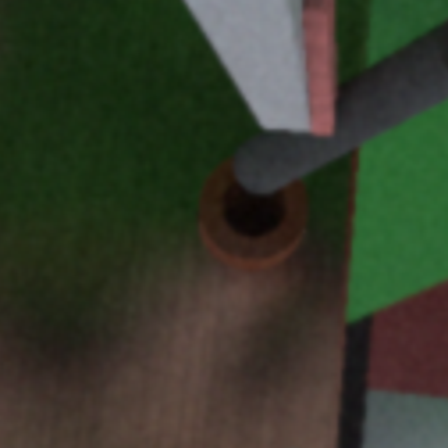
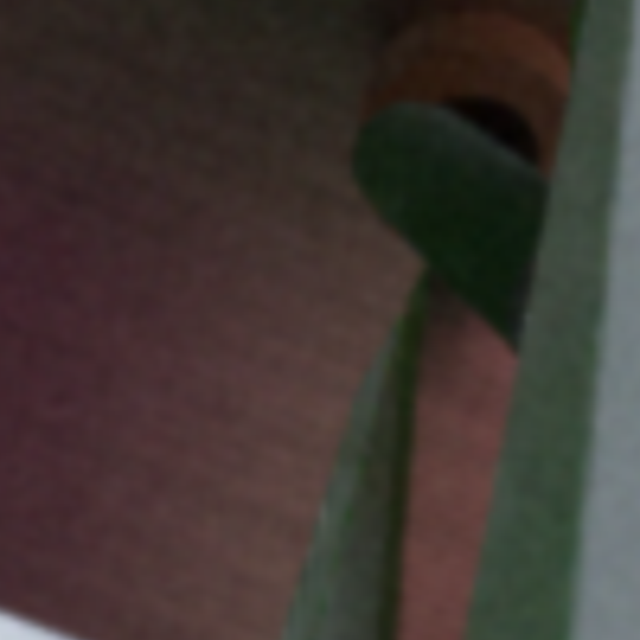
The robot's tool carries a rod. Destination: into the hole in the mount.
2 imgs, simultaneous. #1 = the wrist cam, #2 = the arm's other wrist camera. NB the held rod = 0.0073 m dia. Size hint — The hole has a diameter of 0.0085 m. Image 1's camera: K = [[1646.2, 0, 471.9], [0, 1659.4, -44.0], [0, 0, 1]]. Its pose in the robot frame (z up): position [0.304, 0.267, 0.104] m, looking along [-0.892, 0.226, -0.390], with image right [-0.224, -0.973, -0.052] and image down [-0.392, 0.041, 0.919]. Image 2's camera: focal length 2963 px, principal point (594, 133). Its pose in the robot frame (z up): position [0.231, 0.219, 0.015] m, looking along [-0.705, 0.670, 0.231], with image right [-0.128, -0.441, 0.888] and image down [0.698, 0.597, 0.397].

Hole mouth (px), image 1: (254, 205)
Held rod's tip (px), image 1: (260, 165)
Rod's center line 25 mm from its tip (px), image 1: (343, 118)
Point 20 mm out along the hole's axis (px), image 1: (262, 165)
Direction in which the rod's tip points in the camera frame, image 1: [-0.50, 0.32, 0.81]
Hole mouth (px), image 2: (471, 157)
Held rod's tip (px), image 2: (412, 161)
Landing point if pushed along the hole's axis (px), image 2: (412, 129)
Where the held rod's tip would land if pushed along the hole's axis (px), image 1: (258, 175)
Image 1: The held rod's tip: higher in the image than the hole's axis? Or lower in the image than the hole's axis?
Higher
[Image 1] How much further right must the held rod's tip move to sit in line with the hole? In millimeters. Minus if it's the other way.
-0.3
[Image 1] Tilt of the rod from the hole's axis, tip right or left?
Left
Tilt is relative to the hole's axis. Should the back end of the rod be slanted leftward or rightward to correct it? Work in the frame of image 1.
It should be slanted leftward.
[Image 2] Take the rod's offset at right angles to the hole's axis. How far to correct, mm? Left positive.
-3.6 mm
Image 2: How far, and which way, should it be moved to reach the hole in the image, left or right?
3.6 mm right
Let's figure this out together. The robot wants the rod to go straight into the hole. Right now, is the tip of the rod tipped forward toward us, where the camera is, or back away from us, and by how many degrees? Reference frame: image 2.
Back away from us, 18 degrees.
